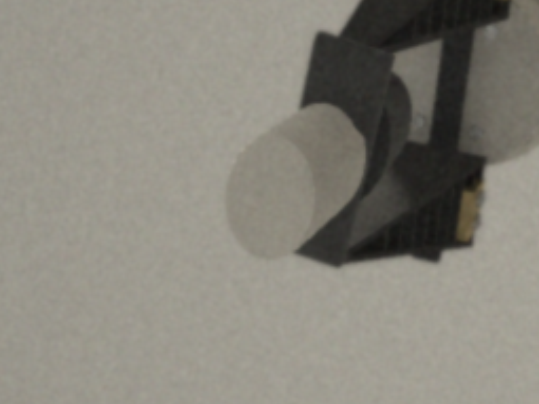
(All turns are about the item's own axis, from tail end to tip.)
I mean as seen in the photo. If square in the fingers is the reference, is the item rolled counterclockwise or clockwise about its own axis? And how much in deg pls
clockwise, 7°
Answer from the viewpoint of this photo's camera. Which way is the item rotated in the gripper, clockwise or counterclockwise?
clockwise
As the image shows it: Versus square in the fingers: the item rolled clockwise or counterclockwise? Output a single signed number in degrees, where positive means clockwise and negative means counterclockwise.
7
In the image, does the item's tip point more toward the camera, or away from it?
toward
